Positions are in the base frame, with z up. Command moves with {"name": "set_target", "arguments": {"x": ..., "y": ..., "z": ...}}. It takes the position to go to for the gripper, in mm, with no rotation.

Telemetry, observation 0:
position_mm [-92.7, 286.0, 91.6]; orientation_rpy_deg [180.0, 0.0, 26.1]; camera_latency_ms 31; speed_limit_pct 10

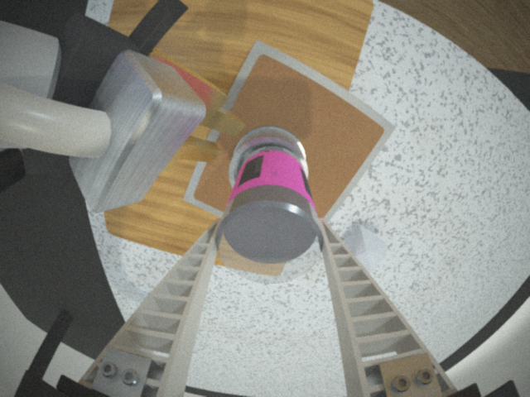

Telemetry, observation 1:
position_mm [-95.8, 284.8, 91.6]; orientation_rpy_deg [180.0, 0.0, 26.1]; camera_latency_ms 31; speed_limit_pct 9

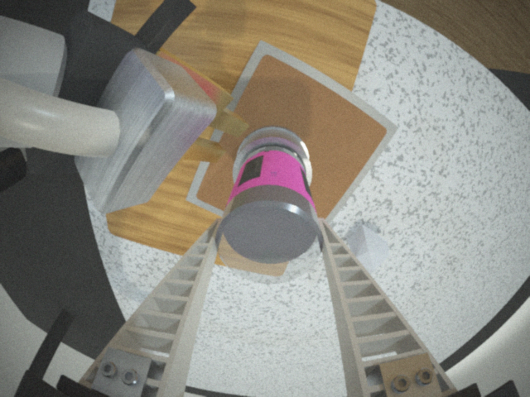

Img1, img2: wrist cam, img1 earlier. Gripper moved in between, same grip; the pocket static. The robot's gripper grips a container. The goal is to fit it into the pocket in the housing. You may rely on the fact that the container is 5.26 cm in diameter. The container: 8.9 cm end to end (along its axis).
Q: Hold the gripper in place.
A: {"name": "set_target", "arguments": {"x": -95.8, "y": 284.8, "z": 91.6}}
